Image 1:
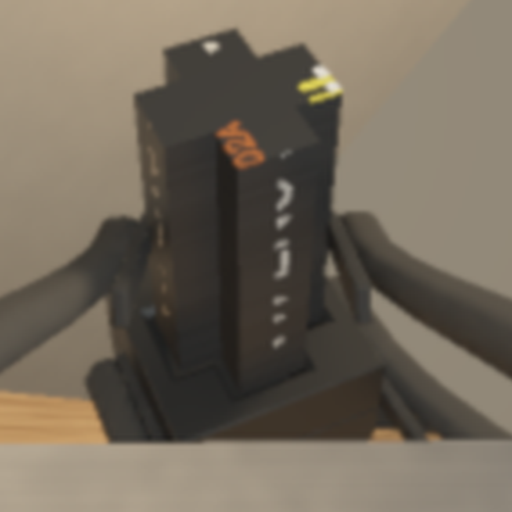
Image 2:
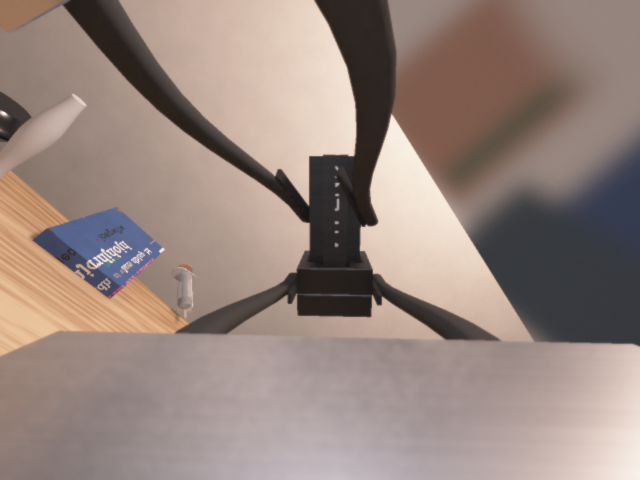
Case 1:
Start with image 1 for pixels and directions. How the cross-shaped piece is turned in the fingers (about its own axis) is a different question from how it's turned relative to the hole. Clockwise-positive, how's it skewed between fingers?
-23°

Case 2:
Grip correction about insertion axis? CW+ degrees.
+23°
